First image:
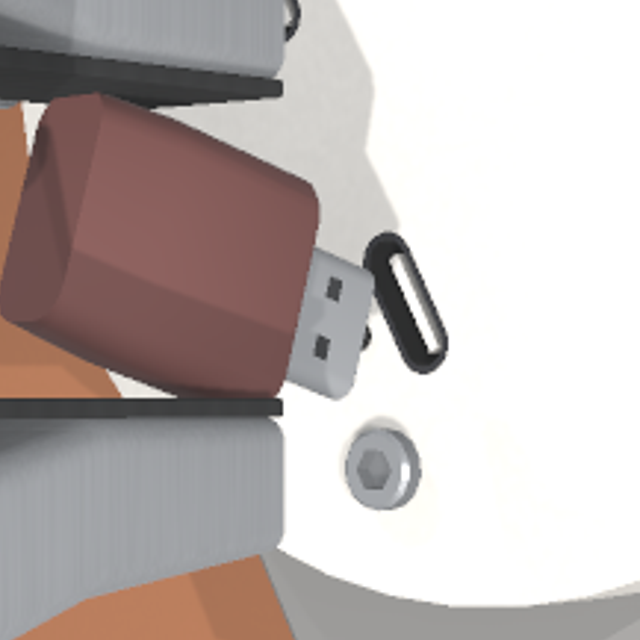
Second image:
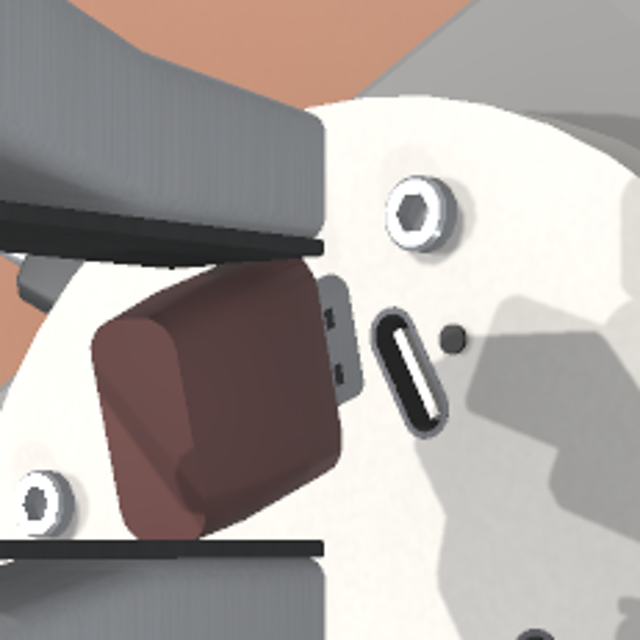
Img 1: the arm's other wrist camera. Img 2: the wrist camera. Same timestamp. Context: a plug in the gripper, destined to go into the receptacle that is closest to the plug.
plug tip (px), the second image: (341, 335)
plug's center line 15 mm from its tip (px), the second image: (225, 394)
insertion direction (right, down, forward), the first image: [0.69, -0.01, 0.72]
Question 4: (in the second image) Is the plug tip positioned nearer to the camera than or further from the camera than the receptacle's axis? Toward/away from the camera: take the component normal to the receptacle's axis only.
further
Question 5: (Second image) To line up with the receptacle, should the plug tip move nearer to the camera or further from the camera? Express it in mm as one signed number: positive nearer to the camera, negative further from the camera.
1.1
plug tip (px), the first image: (352, 336)
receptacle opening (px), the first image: (405, 302)
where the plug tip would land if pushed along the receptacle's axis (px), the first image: (416, 336)
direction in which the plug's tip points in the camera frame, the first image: [0.75, 0.29, 0.59]
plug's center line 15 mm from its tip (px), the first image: (169, 256)
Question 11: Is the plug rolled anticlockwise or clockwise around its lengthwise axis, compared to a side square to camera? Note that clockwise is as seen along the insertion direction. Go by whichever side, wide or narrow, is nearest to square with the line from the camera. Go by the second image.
clockwise
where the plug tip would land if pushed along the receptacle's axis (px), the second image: (399, 341)
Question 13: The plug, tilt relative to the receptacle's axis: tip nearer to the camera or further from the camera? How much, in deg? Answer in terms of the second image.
10 degrees further
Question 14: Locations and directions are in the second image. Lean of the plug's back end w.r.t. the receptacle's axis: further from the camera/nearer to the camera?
nearer
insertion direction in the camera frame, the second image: [0.67, 0.01, 0.75]
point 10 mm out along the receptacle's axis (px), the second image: (315, 364)
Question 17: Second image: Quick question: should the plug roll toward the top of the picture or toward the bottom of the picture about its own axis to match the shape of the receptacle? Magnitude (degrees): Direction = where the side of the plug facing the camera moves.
29 degrees up
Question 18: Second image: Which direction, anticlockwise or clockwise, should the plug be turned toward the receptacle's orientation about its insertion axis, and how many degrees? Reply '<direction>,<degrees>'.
anticlockwise,29
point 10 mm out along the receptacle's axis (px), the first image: (302, 300)
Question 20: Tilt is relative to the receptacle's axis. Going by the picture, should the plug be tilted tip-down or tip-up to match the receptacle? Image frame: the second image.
tip-down
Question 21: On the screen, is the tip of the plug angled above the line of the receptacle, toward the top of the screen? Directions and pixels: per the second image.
Yes
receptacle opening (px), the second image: (408, 372)
